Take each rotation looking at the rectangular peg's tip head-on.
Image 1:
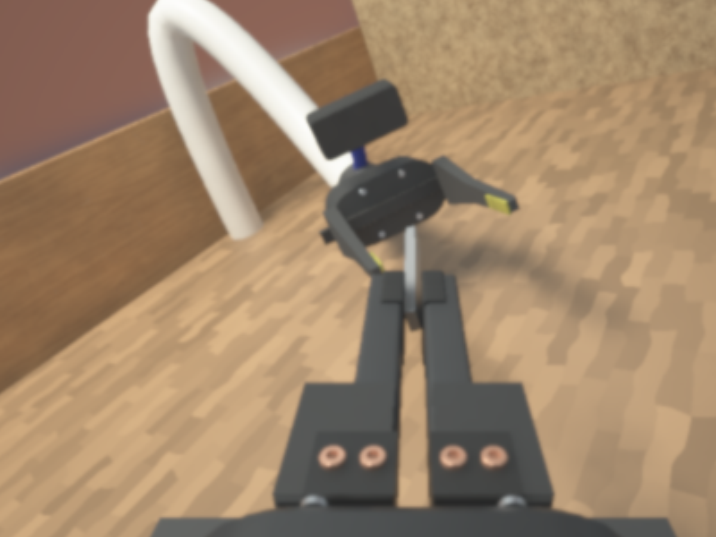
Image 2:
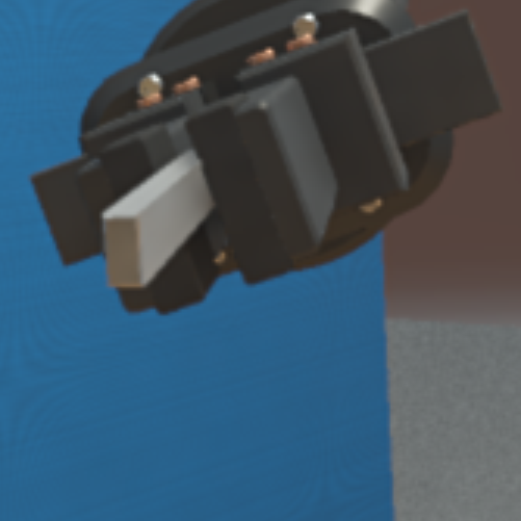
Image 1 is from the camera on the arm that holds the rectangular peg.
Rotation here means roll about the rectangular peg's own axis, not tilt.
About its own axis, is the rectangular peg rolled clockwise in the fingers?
Yes
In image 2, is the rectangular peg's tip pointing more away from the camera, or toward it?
Toward
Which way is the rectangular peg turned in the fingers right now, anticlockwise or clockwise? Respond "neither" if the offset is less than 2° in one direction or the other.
Clockwise
